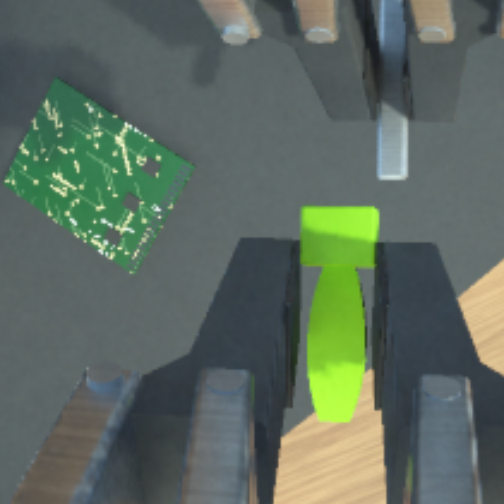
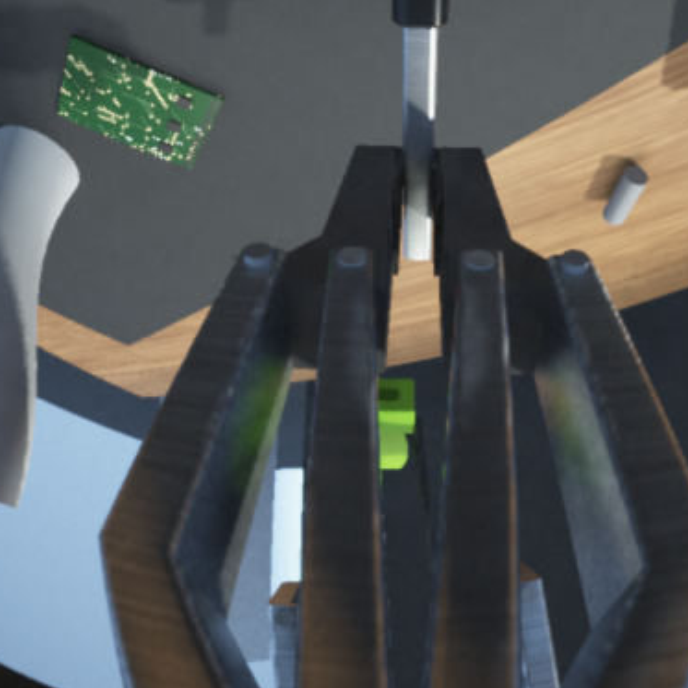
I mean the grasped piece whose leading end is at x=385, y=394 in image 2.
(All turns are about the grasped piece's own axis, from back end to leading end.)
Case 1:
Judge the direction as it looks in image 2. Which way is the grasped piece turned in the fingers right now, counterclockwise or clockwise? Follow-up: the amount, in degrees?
clockwise, 7 degrees

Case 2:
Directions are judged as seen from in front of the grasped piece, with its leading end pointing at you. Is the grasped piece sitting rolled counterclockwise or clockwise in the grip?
clockwise
